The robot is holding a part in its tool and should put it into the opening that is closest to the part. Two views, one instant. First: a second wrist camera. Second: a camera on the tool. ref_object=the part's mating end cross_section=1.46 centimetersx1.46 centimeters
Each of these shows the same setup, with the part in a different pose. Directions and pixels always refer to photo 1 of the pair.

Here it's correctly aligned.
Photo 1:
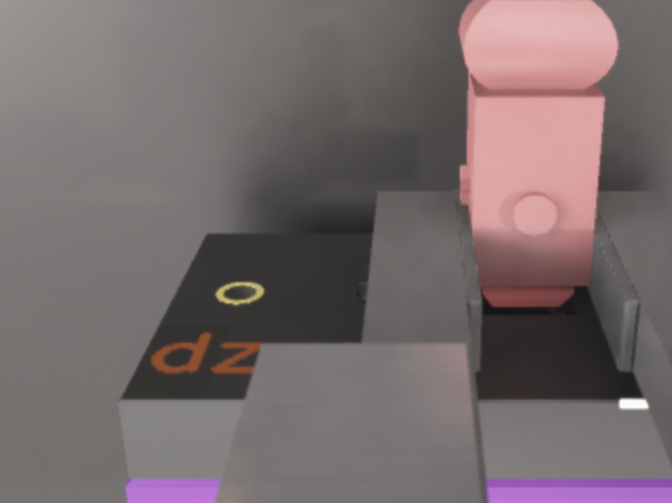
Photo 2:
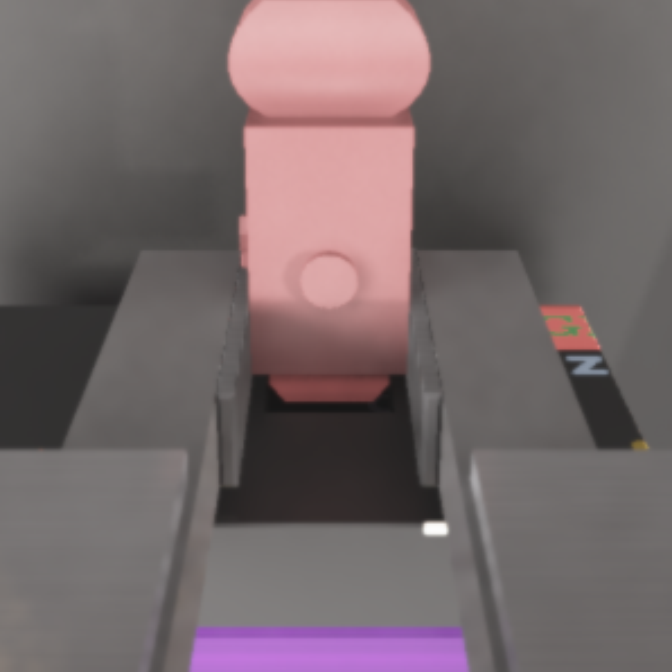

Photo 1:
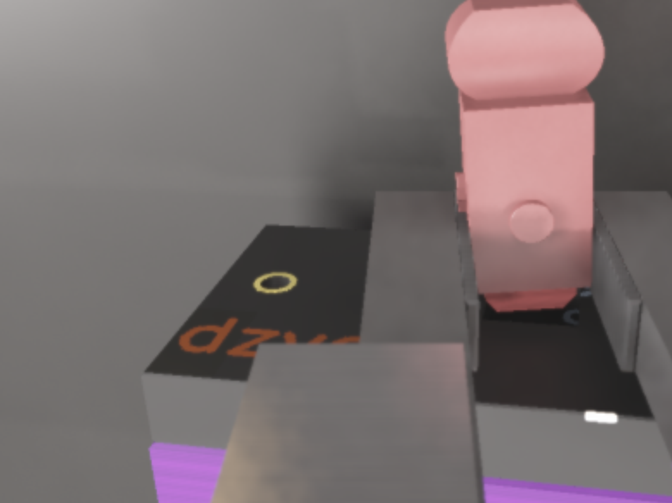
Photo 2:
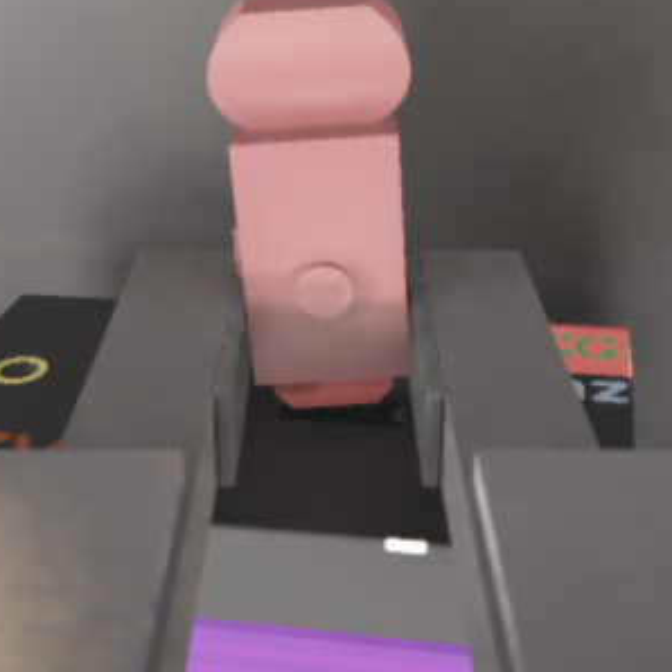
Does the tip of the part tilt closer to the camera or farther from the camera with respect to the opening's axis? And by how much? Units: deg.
farther, 2°

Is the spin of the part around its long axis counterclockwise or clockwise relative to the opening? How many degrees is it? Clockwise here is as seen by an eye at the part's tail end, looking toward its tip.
counterclockwise, 11°

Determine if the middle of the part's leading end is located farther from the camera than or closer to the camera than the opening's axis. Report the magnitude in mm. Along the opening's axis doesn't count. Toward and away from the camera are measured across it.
closer, 5.0 mm

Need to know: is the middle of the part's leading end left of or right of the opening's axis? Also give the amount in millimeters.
left, 1.2 mm

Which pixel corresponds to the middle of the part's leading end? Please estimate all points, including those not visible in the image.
(526, 292)
